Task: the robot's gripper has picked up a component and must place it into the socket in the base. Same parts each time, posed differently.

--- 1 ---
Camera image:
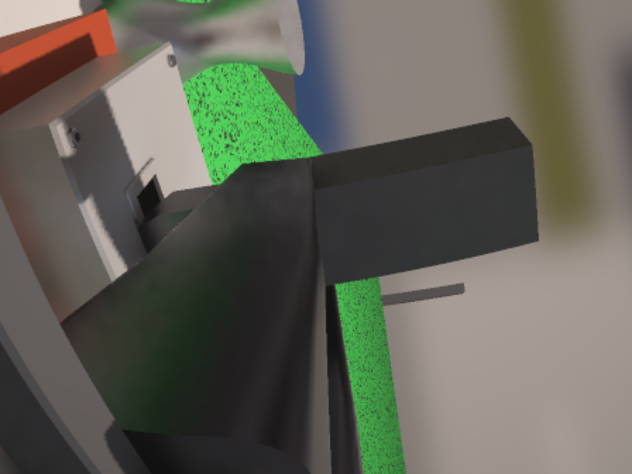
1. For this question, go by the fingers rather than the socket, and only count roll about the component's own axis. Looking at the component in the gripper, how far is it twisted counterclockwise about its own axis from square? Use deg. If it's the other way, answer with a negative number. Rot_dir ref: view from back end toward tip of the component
-2

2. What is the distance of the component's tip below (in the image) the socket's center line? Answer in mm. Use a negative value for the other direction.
5.1
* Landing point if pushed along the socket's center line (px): (149, 245)

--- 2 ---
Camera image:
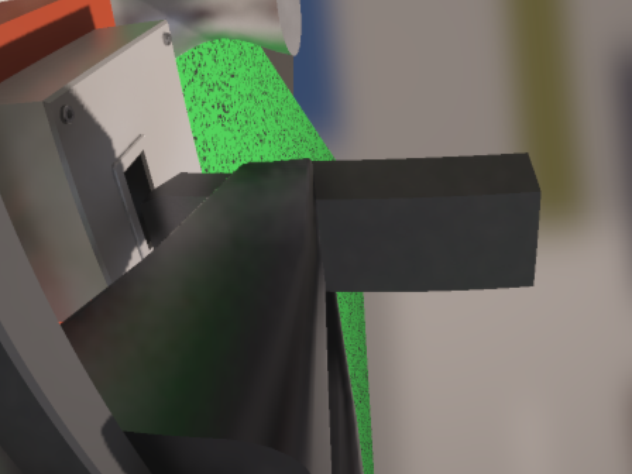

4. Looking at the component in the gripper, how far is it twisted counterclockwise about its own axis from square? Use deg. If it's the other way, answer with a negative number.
0

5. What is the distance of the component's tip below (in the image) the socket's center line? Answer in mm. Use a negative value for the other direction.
5.6
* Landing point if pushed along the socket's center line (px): (132, 221)
